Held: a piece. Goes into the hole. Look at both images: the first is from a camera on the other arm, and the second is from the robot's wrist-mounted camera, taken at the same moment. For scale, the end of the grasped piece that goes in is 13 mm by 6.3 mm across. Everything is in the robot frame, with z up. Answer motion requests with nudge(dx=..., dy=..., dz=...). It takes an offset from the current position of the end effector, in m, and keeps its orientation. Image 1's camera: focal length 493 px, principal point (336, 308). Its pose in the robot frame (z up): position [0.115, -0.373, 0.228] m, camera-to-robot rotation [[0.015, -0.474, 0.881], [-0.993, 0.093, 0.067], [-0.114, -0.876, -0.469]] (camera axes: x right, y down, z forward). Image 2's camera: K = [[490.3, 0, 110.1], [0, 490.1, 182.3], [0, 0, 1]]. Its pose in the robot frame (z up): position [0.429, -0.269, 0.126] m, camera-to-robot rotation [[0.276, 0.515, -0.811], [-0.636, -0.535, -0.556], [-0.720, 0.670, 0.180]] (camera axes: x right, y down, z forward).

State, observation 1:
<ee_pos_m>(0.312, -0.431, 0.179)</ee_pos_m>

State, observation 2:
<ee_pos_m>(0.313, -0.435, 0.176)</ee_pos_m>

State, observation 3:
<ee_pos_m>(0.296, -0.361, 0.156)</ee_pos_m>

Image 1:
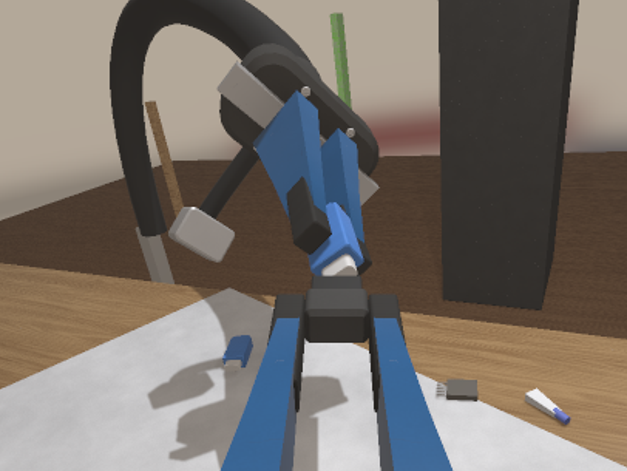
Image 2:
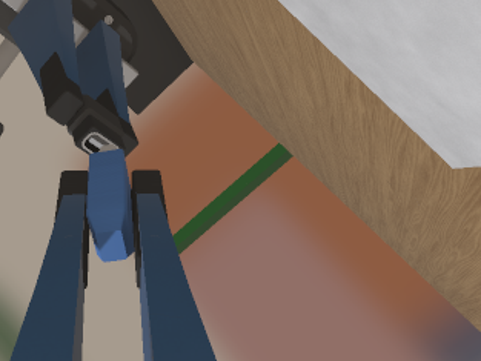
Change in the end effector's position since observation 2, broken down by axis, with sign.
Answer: (-0.017, 0.074, -0.020)

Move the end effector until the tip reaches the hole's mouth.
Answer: nudge(dx=-0.009, dy=0.001, dz=0.000)
